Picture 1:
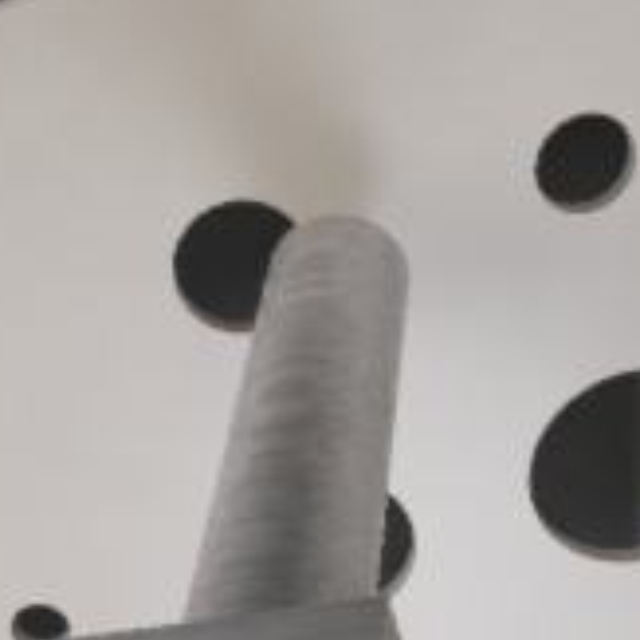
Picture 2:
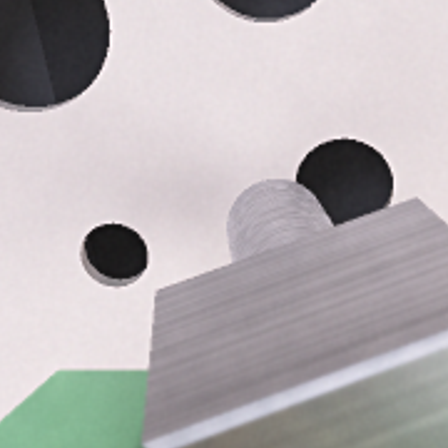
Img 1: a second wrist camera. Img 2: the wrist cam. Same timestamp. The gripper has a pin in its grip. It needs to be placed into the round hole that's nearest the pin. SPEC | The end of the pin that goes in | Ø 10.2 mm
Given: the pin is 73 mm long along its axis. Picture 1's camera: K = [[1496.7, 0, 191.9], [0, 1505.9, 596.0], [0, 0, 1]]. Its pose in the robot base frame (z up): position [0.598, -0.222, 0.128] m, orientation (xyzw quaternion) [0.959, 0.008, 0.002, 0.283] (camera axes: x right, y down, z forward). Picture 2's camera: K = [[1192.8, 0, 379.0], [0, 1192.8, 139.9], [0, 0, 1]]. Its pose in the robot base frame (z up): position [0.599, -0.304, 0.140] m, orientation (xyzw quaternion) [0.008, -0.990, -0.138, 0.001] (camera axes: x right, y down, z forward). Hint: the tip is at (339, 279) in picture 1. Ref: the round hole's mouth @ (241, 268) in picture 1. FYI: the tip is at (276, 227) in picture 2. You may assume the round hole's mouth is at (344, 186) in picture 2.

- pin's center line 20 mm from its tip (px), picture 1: (310, 439)
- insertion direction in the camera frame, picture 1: [0.00, -0.54, 0.84]
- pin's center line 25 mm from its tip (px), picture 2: (299, 286)
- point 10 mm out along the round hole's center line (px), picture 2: (341, 217)
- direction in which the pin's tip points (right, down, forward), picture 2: [-0.16, -0.12, 0.98]
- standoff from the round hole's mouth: 8 mm
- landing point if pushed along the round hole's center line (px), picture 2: (282, 203)
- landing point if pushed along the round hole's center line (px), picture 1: (330, 243)
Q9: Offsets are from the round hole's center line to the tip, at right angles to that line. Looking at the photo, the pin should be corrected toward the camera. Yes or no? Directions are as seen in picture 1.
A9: No
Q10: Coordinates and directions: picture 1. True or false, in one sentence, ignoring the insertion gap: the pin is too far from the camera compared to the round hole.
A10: False, it is not too far from the camera.
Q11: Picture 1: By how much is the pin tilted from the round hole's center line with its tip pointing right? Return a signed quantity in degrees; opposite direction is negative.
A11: +11
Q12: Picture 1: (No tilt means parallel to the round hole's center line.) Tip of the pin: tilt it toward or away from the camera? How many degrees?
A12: Away, 7°
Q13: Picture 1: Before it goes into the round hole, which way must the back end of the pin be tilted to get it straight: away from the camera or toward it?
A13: The back end must be tilted 7° toward the camera.
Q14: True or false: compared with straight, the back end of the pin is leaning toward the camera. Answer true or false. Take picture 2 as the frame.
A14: true
